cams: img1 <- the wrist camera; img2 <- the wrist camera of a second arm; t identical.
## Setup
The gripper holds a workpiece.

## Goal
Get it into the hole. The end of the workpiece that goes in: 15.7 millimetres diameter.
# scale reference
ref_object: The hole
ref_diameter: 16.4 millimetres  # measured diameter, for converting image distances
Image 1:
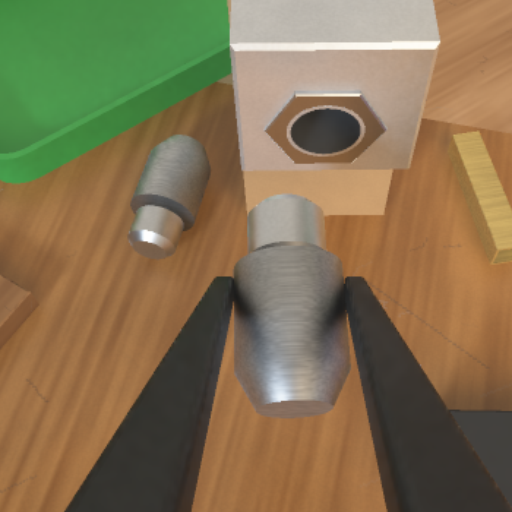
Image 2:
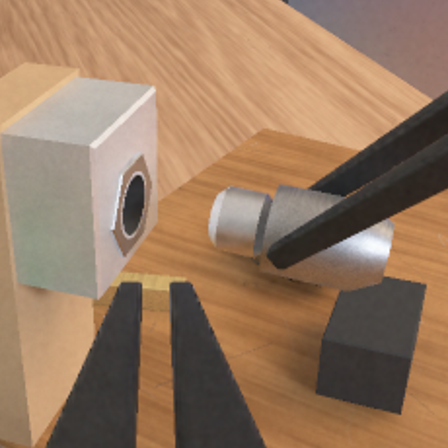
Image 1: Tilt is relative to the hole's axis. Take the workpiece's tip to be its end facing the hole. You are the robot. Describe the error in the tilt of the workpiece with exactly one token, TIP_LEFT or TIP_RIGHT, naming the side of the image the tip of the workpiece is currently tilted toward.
TIP_LEFT
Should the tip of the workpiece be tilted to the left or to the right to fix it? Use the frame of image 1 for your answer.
The tip should be tilted to the right.
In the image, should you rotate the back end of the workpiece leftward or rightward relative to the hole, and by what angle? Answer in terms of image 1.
Leftward, 1.5°
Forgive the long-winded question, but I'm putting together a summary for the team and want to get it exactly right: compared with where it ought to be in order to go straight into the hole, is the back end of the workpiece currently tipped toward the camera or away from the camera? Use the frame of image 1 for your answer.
Away
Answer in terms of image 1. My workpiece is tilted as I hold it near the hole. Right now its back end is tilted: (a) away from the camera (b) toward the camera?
a
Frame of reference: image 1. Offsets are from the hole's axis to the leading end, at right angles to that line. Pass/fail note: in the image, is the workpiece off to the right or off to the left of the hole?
Off to the left
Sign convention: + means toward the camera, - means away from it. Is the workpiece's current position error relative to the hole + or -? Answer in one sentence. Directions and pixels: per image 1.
The error is +.
